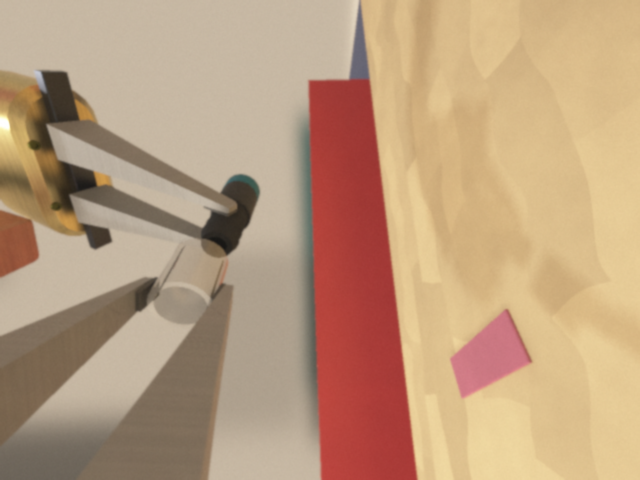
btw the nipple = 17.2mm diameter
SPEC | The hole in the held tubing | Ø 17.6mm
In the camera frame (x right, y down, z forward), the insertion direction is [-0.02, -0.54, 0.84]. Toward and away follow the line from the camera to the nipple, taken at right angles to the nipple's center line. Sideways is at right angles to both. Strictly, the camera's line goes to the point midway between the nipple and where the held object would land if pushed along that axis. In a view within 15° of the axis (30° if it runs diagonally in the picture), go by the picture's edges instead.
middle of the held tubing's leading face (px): x=201, y=260
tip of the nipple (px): x=216, y=245
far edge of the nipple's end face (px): x=211, y=256
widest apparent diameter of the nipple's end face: 32 px
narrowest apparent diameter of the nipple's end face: 25 px
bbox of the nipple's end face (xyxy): [200, 231, 232, 257]
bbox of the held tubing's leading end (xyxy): [173, 237, 228, 280]
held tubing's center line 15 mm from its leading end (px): x=191, y=283
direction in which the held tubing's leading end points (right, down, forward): [-0.07, -0.54, 0.84]
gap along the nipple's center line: 8 mm
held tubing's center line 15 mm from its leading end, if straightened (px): x=189, y=283
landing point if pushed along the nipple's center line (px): x=207, y=249
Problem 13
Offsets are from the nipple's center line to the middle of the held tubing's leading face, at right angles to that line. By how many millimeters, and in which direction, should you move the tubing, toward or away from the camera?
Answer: 4 mm toward the camera
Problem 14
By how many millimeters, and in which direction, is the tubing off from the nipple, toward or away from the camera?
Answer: 4 mm away from the camera
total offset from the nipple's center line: 5 mm
